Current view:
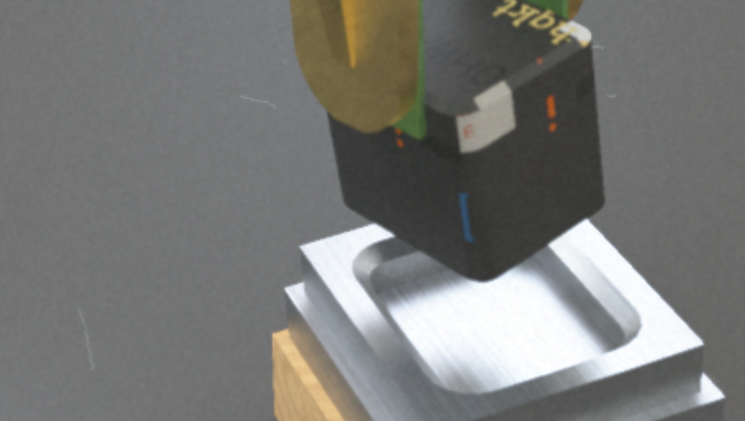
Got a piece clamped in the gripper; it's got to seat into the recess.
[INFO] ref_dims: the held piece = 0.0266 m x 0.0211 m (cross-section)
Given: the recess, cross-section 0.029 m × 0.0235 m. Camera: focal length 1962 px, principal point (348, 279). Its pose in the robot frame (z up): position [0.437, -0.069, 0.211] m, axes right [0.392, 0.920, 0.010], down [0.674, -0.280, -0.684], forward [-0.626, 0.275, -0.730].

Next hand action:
Tilt the piece's back end 5° to the right, pivoting on its leading end. Turn it 17° clockwise, as seen from its back end. Shift the piece 2.1 mm to the right and 1.8 mm toward the viewer. Then push it straight in.
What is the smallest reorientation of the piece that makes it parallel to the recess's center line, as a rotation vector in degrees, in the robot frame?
[-5, 0, -1]
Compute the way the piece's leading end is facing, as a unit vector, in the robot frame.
[0.20, 0.09, -0.98]
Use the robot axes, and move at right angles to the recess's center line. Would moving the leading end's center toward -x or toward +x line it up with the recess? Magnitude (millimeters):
+x, 2.5 mm
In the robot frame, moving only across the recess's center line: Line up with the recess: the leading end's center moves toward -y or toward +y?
+y
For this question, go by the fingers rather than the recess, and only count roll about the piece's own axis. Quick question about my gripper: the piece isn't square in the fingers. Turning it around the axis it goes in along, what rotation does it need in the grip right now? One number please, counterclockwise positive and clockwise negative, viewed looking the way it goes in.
5°
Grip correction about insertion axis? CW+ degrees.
-5°
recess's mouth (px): (493, 292)
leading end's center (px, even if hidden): (472, 206)
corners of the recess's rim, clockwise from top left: (357, 257), (525, 206), (637, 331), (456, 390)
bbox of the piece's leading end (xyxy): [345, 132, 604, 287]
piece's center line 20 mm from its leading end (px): (453, 64)
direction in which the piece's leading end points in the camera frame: [0.15, 0.78, 0.61]
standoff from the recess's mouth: 11.6 mm
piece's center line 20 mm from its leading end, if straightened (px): (468, 60)
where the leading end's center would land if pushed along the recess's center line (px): (475, 284)
